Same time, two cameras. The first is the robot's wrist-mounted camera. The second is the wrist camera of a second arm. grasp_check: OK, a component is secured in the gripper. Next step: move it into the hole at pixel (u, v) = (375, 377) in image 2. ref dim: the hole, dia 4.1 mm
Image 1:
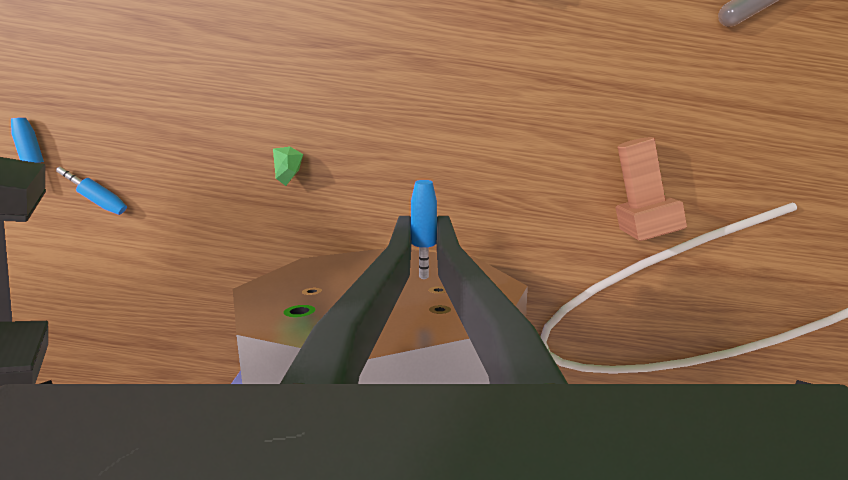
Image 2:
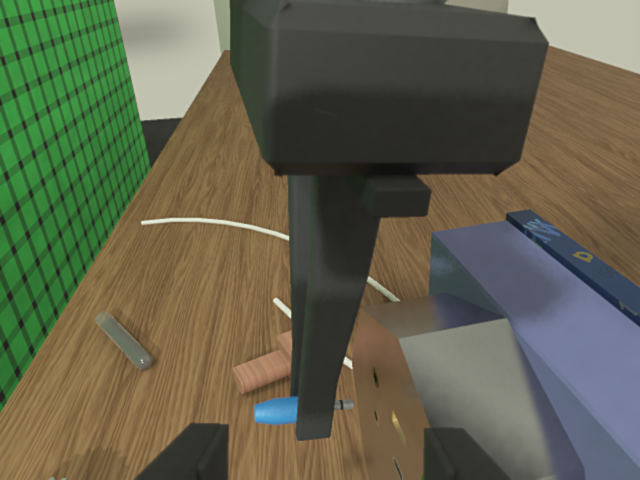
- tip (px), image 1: (424, 277)
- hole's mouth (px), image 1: (440, 309)
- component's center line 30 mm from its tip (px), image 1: (424, 199)
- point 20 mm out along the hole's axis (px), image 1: (439, 256)
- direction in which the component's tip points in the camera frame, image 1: [0.00, 0.93, 0.38]
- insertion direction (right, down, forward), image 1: [0.01, 0.97, 0.25]
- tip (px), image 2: (353, 403)
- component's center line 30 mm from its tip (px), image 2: (272, 411)
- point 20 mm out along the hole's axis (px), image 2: (324, 388)
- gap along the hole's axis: 10.6 mm
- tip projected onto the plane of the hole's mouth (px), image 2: (380, 398)
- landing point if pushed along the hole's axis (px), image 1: (424, 304)
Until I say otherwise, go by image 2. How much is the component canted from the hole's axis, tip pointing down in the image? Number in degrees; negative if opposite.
6
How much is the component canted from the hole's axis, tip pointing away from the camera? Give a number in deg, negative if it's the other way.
5
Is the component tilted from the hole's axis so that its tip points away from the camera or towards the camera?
away
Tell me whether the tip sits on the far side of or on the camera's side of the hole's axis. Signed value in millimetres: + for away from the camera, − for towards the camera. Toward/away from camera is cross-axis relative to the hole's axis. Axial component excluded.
-0.5
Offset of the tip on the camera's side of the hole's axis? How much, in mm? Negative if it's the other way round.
0.5
